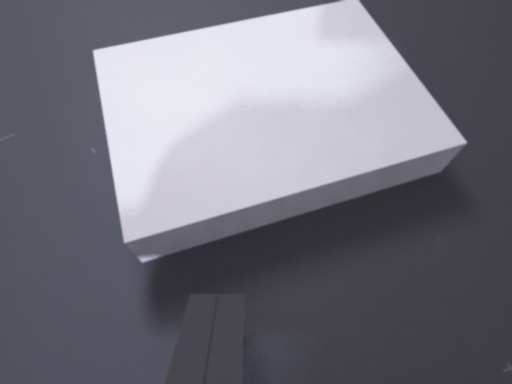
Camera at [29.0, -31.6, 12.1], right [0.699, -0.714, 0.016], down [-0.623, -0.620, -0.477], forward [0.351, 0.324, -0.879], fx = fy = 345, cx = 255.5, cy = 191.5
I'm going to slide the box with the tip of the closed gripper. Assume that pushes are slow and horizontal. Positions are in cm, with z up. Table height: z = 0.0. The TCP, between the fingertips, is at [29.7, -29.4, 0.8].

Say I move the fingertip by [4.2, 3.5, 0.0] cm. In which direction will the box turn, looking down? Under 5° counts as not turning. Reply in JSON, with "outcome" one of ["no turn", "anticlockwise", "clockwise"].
{"outcome": "clockwise"}
